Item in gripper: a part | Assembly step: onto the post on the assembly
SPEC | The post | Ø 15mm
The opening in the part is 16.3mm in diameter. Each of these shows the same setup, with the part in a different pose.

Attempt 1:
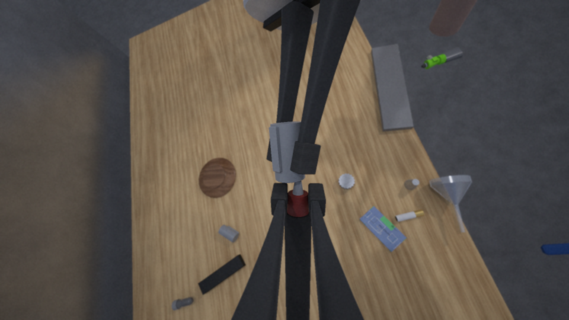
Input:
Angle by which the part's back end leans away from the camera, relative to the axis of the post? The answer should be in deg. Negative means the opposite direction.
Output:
2
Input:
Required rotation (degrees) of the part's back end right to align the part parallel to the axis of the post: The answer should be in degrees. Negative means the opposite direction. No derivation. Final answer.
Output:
4
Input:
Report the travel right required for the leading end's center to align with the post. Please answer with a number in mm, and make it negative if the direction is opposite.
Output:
5.2
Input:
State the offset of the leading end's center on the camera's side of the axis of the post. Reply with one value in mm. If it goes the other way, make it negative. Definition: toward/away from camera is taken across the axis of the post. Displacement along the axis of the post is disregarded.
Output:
-2.5
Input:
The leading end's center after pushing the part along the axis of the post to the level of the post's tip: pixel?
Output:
[290, 179]

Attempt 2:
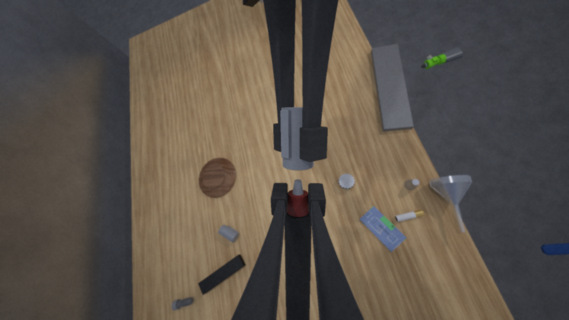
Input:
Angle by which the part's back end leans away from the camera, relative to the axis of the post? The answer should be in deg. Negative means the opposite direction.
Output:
0
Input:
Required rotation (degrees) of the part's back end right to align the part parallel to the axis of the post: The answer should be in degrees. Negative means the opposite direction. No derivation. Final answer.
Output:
0
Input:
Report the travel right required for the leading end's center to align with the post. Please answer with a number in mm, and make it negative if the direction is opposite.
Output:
0.0
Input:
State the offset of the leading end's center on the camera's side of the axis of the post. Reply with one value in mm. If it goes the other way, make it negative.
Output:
0.0
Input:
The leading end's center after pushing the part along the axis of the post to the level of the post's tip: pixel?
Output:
[298, 180]

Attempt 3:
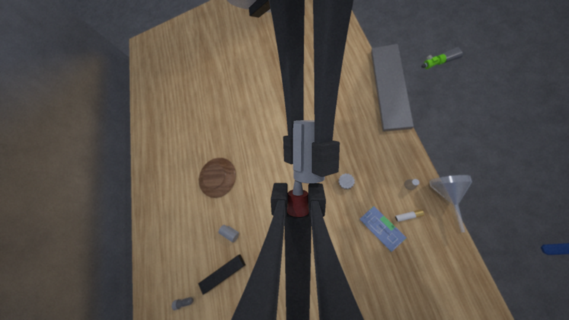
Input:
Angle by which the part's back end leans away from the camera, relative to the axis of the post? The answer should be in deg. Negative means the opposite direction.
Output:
2
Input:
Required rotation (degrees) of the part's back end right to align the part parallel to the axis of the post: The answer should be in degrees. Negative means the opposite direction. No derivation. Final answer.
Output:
0
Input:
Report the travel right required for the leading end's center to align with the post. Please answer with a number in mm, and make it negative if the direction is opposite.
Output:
-7.1
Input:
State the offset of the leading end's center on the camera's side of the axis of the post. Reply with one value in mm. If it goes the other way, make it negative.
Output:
1.0
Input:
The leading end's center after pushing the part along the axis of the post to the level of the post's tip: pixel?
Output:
[308, 181]

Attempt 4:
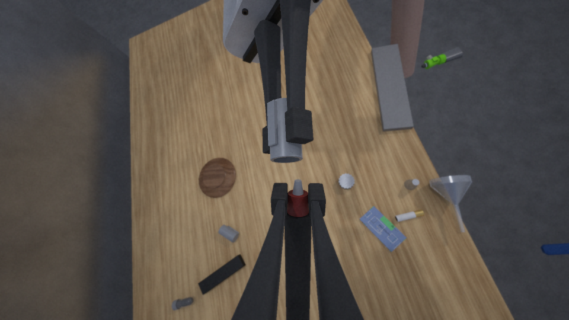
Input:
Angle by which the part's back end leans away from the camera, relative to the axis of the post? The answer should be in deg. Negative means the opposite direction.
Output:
27
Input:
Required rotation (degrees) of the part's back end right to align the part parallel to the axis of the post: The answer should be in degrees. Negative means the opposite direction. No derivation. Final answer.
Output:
2
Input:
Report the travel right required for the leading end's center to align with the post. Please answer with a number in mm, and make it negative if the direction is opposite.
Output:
7.2
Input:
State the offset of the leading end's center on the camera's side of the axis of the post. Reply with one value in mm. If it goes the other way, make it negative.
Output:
5.0
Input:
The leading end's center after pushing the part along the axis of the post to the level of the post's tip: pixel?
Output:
[286, 183]

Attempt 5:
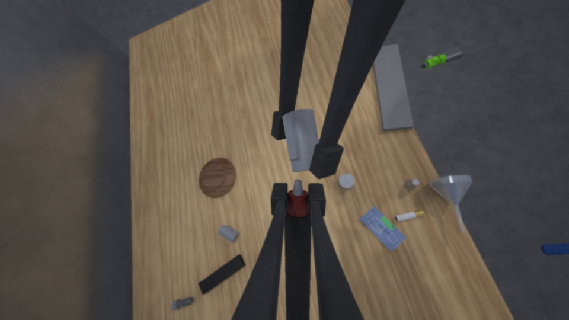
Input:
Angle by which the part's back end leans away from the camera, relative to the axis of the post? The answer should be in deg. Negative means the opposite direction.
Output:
19
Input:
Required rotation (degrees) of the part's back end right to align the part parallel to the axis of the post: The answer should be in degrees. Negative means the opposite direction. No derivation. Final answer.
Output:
10
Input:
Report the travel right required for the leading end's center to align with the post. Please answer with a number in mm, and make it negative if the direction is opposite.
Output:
-6.5
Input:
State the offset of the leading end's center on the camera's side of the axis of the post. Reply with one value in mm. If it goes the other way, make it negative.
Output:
2.3
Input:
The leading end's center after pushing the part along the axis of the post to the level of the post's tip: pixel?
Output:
[307, 182]

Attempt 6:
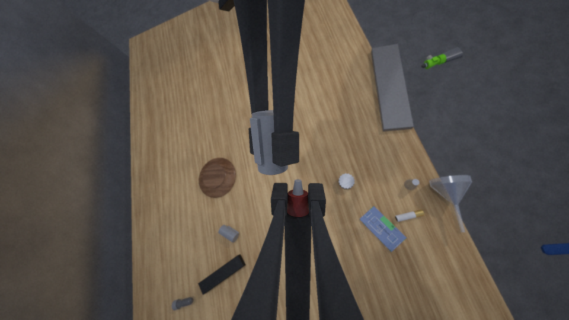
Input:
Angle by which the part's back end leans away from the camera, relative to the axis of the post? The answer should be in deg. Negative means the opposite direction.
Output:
-7
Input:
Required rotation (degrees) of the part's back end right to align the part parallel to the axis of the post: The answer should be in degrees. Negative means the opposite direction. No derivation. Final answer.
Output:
2
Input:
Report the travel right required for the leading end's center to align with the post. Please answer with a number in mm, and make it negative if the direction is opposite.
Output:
16.4
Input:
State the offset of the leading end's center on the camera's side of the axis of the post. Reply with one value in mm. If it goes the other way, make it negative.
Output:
-2.5
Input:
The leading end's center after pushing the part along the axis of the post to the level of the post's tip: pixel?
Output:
[273, 179]
